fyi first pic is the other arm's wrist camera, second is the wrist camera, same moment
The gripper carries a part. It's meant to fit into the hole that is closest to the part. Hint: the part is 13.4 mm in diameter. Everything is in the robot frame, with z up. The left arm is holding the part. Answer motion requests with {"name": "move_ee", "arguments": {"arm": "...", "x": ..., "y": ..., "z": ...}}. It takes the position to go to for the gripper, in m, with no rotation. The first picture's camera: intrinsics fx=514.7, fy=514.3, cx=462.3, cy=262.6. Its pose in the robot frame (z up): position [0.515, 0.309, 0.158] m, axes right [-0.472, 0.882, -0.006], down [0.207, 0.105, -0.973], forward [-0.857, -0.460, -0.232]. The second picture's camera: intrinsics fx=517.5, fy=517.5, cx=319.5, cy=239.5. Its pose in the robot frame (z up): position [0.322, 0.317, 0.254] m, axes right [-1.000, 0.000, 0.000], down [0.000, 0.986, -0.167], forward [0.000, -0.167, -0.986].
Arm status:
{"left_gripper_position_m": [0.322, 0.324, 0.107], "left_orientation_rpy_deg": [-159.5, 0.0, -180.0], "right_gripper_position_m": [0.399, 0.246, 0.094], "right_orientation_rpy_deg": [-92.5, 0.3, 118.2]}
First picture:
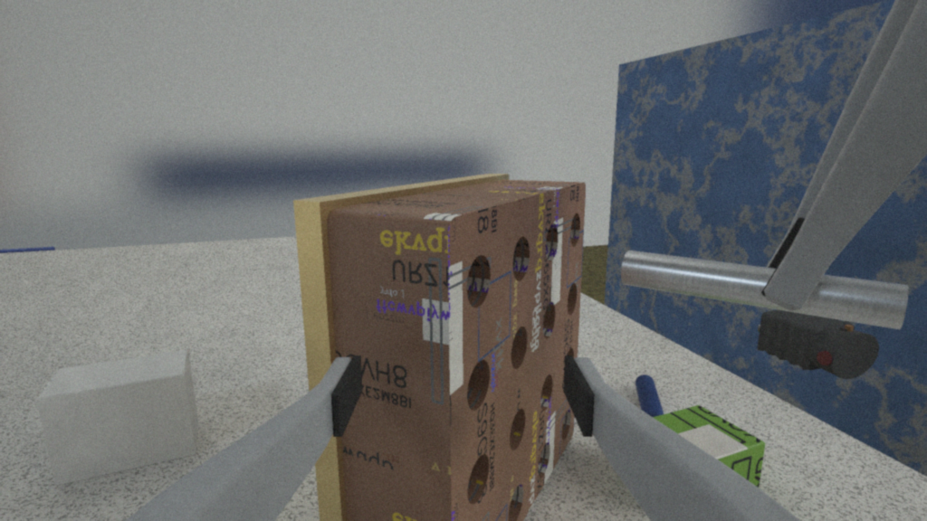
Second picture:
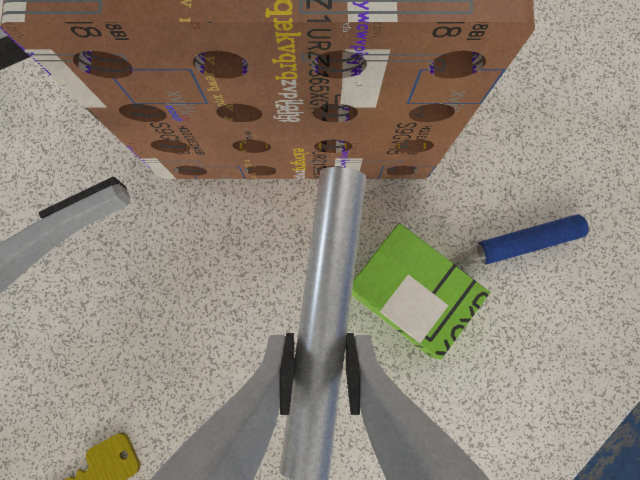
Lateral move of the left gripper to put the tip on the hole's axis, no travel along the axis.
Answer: {"name": "move_ee", "arguments": {"arm": "left", "x": 0.323, "y": 0.324, "z": 0.114}}
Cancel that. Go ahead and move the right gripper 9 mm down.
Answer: {"name": "move_ee", "arguments": {"arm": "right", "x": 0.399, "y": 0.246, "z": 0.085}}
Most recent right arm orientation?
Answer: [-92.5, 0.3, 118.2]
